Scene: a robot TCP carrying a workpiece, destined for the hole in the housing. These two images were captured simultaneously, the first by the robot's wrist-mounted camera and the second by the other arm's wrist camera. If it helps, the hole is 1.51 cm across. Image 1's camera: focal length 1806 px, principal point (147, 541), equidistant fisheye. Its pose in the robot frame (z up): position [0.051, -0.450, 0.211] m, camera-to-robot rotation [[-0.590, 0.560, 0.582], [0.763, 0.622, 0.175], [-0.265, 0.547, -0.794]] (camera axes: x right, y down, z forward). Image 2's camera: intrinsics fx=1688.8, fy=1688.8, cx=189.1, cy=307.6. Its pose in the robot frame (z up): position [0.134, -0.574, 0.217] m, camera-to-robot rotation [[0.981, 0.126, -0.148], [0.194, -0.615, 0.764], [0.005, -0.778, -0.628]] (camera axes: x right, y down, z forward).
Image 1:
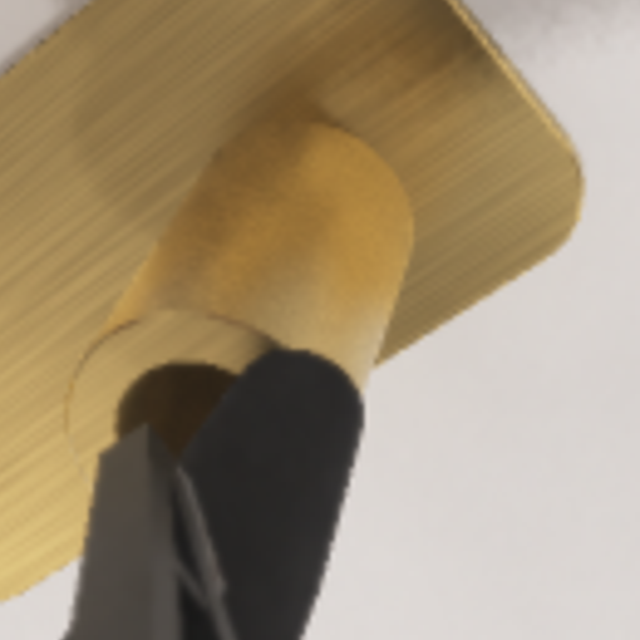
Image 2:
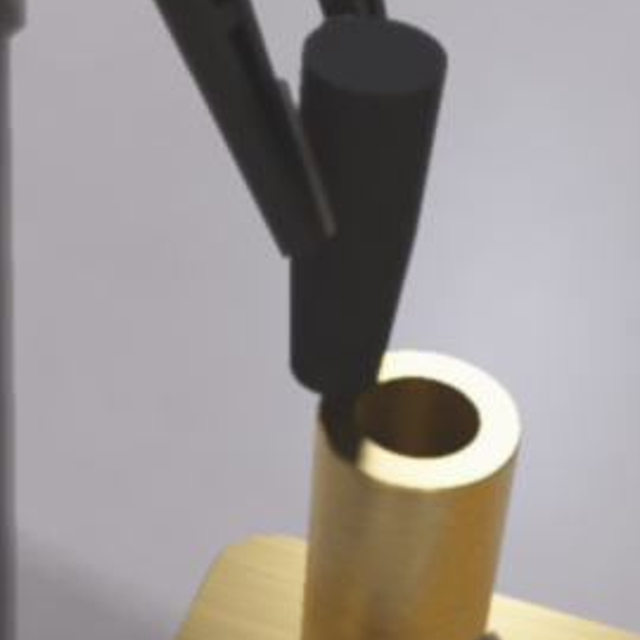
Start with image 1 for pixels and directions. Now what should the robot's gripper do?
Move the workpiece 6.6 mm left and 8.8 mm farther from the camera. Then push it straight in.
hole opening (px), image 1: (198, 438)
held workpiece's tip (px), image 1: (298, 408)
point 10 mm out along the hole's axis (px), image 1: (169, 500)
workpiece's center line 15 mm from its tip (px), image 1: (251, 507)
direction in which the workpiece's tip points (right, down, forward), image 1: [0.30, -0.55, 0.78]
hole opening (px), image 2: (418, 416)
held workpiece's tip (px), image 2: (335, 366)
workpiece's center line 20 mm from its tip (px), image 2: (352, 233)
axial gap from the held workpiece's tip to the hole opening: 3.1 mm
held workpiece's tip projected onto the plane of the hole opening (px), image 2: (333, 386)
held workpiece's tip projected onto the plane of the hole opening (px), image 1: (306, 389)
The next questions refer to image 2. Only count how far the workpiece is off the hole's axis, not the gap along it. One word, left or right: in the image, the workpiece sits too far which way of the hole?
left
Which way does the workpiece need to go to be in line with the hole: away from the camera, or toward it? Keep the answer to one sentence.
It needs to go toward the camera.
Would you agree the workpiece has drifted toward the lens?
No
